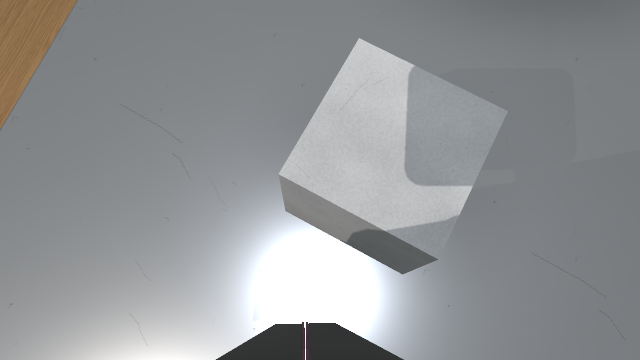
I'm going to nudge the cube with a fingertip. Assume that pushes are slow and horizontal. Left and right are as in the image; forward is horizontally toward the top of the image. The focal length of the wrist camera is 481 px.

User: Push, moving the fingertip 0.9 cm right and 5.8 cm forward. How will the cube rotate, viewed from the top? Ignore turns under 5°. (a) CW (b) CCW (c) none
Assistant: a
